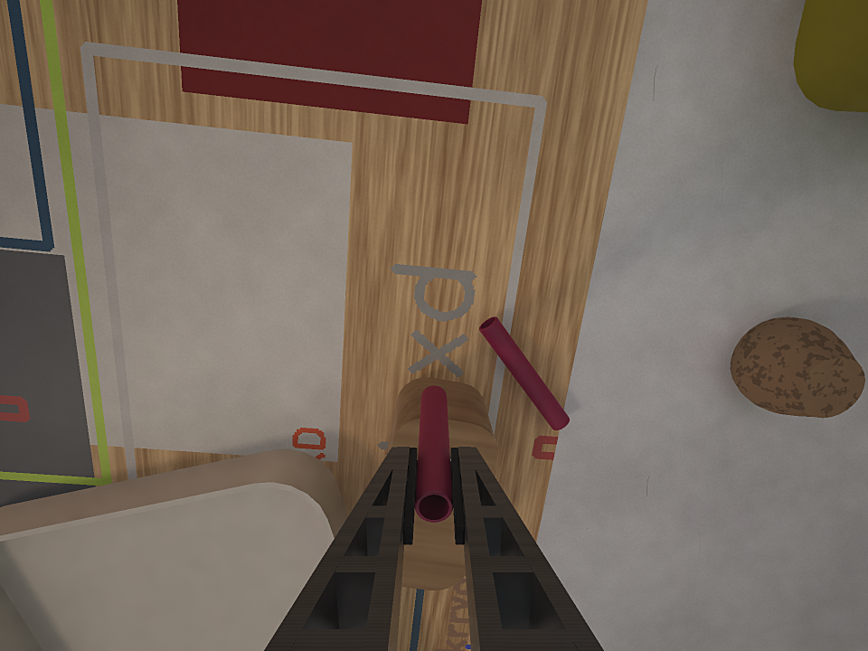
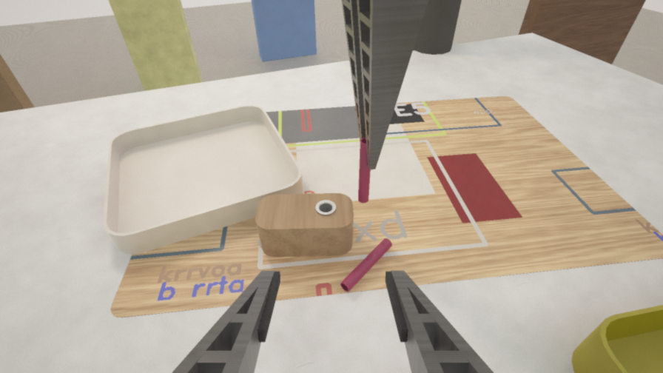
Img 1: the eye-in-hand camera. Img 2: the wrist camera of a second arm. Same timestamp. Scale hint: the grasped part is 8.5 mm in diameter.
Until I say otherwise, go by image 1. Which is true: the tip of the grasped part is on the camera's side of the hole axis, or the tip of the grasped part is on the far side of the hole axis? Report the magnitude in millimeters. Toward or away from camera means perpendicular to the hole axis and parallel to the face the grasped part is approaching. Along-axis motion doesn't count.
camera's side, 30.6 mm

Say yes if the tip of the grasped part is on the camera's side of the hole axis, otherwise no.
yes

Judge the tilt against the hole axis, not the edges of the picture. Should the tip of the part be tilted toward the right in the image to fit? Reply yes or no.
no

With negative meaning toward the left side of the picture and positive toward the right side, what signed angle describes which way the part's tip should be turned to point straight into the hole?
-2°
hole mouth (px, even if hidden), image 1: [437, 475]
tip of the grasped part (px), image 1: [433, 397]
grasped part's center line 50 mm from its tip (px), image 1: [433, 494]
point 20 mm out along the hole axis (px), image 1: [440, 514]
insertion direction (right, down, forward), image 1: [-0.03, -0.30, 0.95]
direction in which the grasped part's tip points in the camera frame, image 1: [0.00, -0.30, 0.95]
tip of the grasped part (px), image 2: [363, 199]
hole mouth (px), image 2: [325, 207]
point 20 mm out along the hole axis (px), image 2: [325, 187]
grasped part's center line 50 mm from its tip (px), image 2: [366, 146]
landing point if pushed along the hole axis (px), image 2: [363, 199]
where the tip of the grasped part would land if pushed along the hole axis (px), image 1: [433, 396]

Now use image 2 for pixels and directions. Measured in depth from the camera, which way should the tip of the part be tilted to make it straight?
Away from the camera

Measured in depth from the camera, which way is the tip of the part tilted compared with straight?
Toward the camera
